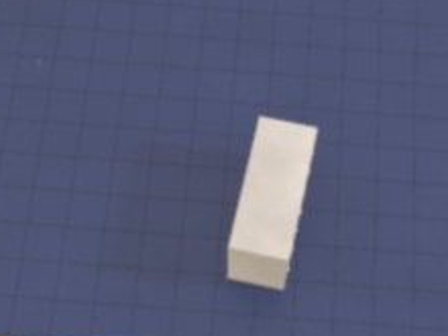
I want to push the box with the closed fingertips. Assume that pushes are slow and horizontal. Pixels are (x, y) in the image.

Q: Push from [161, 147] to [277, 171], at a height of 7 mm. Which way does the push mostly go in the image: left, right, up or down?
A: right

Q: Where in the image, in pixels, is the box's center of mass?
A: [271, 204]

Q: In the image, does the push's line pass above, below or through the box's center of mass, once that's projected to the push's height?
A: Above it

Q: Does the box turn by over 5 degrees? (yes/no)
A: yes
